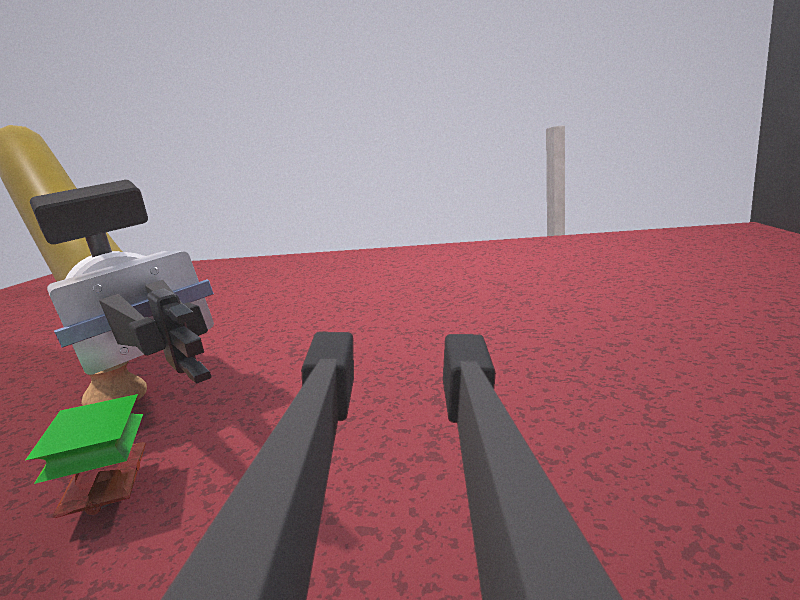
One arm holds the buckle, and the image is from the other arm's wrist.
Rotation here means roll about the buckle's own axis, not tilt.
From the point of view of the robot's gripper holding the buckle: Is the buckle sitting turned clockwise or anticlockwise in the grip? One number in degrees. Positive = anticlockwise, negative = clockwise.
4.2
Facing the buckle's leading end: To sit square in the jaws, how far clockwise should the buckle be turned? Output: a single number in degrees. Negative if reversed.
-4.2
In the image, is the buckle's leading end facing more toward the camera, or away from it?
Toward
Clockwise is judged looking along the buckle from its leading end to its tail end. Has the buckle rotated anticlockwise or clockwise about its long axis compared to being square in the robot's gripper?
Clockwise
